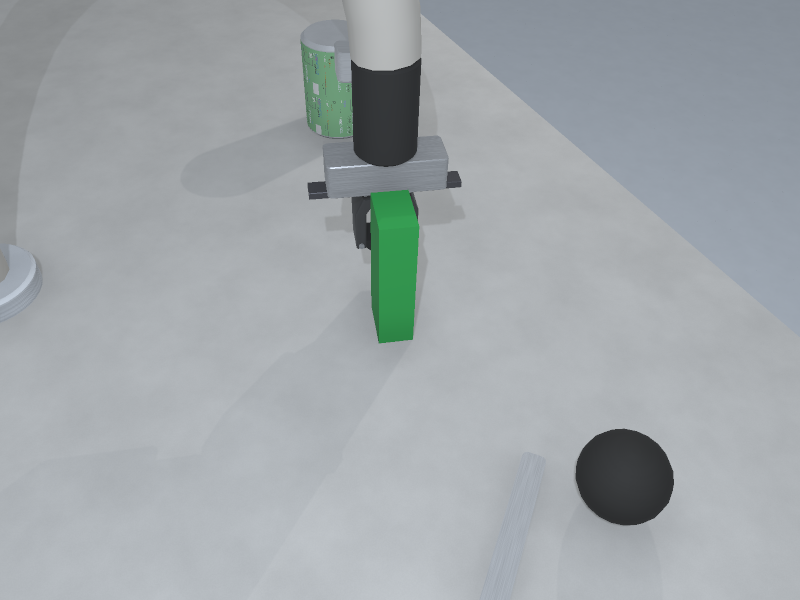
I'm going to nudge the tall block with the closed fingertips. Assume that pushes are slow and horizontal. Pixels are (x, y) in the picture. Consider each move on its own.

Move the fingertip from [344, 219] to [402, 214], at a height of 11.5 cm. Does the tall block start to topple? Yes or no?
Yes

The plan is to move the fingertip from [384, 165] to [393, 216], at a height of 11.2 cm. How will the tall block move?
It starts to tip over.
